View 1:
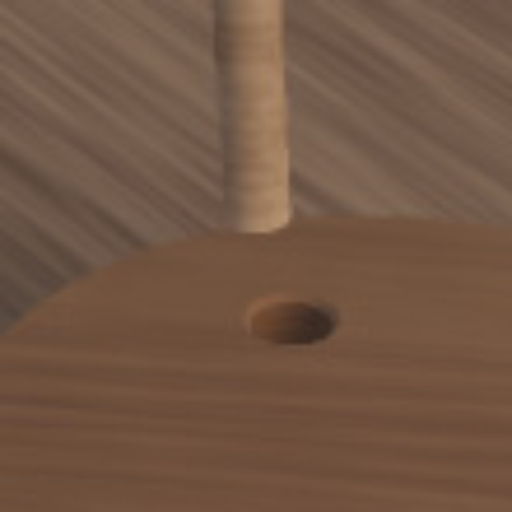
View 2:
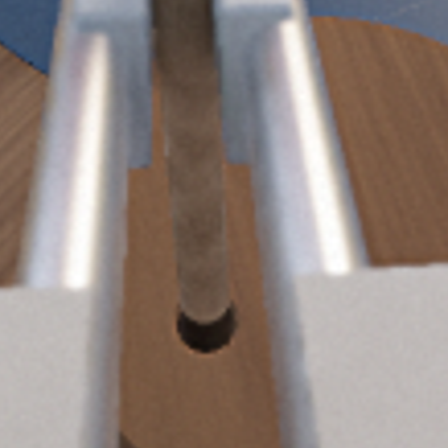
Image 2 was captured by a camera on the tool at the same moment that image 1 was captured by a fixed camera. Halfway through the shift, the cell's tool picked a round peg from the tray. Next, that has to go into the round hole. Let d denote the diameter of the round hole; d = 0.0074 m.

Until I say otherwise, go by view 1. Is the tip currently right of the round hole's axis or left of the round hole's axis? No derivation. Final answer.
Left

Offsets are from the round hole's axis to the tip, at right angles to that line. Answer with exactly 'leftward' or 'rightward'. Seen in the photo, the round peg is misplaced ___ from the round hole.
leftward

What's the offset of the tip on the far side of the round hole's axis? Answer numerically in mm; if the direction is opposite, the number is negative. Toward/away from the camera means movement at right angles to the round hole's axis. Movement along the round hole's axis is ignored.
1.0

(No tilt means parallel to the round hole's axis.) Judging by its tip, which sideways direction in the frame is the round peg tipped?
Right

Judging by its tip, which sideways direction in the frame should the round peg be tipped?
Left

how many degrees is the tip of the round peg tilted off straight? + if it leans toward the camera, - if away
+2°

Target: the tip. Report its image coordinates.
[256, 216]

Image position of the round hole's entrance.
[291, 318]

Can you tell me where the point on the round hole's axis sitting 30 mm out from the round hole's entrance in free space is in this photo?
[292, 28]

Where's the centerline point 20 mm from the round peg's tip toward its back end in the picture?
[247, 16]

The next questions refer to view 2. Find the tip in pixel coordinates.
[204, 297]

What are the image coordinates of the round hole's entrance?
[206, 321]

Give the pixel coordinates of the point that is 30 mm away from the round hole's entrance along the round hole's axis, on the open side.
[202, 165]

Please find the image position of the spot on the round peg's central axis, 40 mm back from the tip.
[188, 80]

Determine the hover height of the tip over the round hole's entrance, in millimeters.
10.1 mm

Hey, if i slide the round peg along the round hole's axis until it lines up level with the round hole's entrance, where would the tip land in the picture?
[206, 346]

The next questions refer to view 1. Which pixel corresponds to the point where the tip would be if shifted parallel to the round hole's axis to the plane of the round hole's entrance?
[256, 312]
